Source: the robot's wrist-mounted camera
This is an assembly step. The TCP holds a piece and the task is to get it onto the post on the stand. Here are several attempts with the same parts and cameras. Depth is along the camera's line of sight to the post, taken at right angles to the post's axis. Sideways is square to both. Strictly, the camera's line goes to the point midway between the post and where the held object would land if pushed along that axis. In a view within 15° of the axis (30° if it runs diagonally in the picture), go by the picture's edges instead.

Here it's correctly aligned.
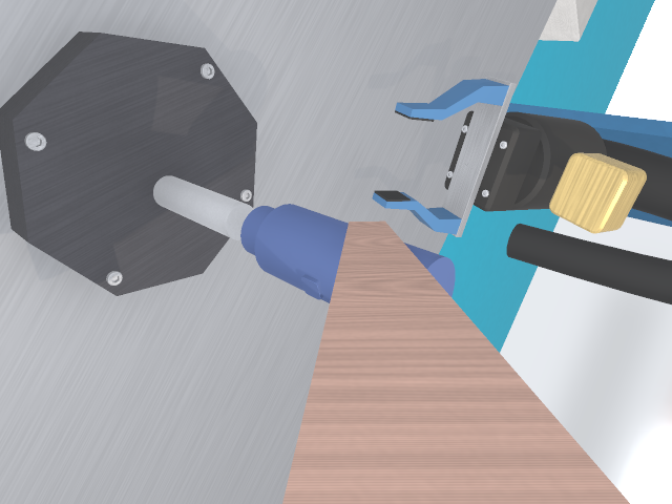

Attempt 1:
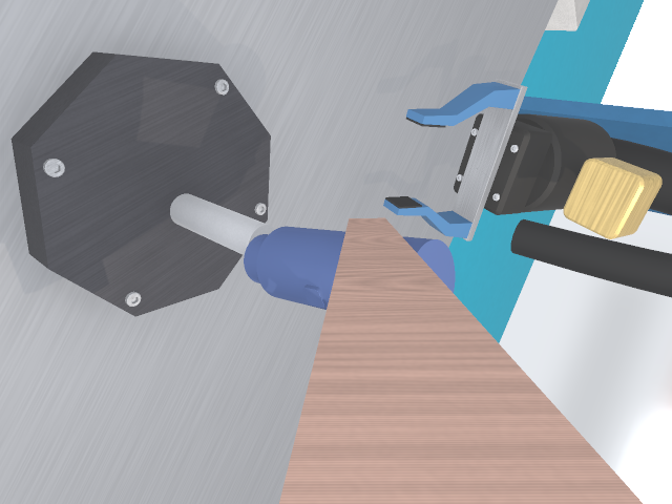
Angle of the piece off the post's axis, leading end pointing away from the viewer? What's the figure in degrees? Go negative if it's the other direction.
8
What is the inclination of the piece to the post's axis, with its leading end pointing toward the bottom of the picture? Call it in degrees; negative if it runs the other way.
10
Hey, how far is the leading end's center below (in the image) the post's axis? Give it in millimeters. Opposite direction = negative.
5.2
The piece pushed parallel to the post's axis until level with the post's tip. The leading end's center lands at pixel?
[259, 257]
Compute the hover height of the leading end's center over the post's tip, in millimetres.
2.0 mm

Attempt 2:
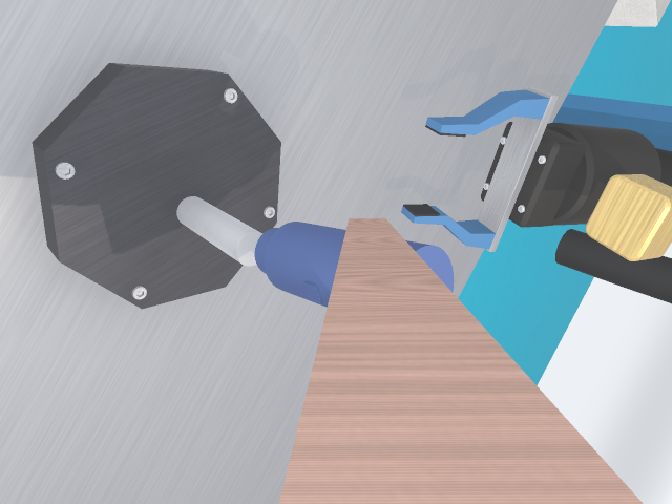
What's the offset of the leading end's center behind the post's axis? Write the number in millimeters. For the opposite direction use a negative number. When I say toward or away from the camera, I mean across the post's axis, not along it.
2.3
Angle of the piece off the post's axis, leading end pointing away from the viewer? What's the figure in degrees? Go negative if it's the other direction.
8
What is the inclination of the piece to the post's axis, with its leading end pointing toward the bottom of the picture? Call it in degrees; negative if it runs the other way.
9
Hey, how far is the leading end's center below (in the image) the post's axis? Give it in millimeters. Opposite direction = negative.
-3.6
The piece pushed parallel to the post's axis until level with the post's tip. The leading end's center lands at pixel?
[261, 243]
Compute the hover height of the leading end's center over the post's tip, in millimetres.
8.9 mm

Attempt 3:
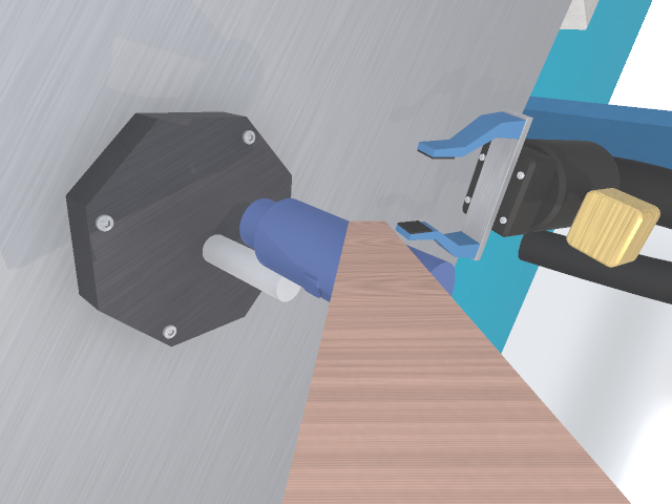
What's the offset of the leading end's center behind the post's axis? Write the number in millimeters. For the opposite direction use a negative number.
-30.6
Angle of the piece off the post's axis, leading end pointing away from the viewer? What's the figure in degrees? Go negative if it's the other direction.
-2
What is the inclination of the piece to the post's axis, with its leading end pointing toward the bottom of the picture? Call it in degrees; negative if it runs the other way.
-3
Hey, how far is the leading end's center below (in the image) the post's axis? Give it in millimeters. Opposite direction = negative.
-16.9
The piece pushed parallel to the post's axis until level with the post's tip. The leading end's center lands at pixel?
[258, 222]
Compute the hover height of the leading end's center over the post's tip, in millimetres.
0.7 mm

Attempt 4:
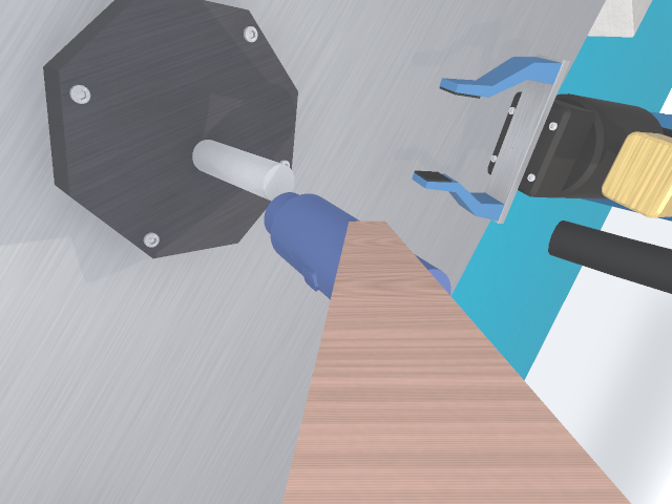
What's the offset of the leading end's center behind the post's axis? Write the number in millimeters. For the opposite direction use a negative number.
6.0
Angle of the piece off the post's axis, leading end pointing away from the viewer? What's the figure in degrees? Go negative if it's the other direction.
7
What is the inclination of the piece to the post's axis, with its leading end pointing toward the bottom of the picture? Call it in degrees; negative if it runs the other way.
-7
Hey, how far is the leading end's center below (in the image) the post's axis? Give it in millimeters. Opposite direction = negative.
9.8
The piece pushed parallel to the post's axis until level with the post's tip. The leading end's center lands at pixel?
[280, 213]
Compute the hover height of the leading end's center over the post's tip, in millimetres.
2.8 mm

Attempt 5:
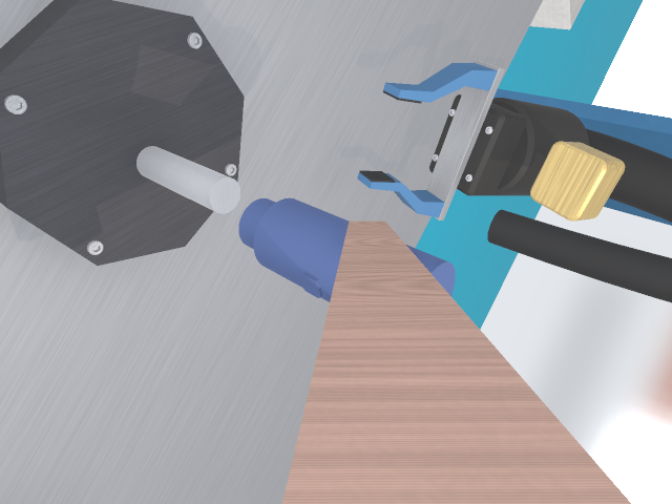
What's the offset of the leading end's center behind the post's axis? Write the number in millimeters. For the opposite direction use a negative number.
2.2
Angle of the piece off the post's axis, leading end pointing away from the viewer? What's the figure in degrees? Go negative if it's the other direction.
0
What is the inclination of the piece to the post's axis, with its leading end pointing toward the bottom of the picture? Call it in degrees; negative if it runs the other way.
0
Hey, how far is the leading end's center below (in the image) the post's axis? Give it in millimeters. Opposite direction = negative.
3.8
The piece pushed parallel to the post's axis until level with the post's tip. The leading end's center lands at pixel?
[225, 206]
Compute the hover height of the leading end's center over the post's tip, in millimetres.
18.4 mm

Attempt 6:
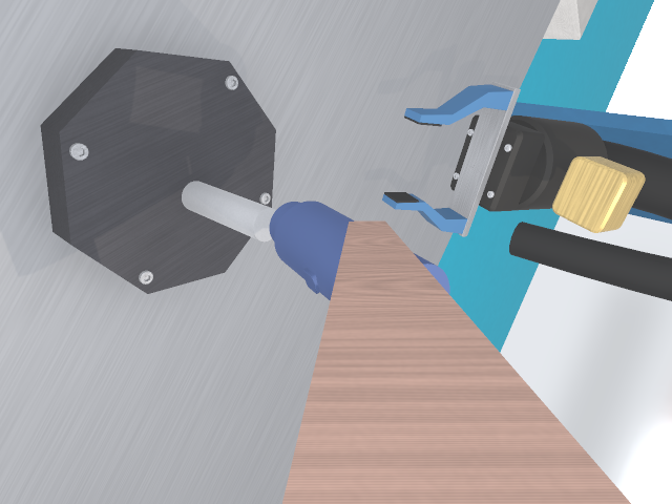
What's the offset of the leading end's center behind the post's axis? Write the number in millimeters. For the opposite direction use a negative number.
-2.8
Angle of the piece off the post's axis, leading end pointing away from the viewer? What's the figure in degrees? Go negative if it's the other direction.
15
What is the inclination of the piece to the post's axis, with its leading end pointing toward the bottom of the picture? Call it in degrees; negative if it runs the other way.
-7
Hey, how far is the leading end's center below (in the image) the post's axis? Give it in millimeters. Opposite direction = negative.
-3.5
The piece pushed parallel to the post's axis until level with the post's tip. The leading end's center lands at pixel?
[265, 214]
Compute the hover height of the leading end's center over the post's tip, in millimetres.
14.2 mm

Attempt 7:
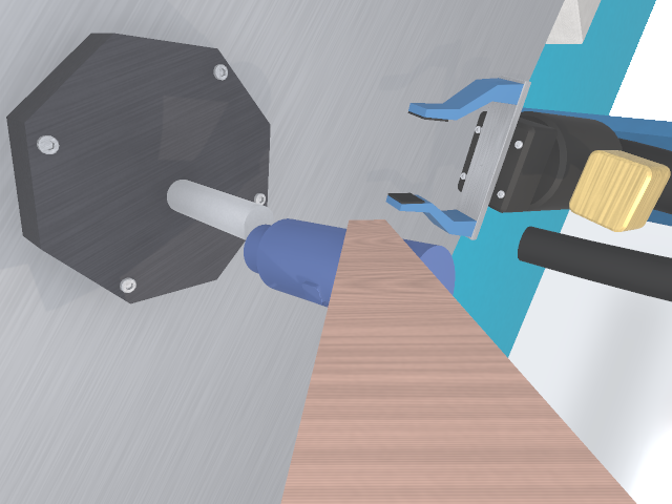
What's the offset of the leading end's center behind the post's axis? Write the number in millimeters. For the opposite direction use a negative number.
4.5
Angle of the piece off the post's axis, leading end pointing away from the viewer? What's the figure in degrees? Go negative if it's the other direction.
4
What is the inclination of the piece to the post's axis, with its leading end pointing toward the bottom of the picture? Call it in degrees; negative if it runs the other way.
6
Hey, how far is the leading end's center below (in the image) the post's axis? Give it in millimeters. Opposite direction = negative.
7.6
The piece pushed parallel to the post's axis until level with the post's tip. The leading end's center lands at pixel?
[260, 247]
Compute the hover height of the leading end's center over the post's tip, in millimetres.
1.7 mm
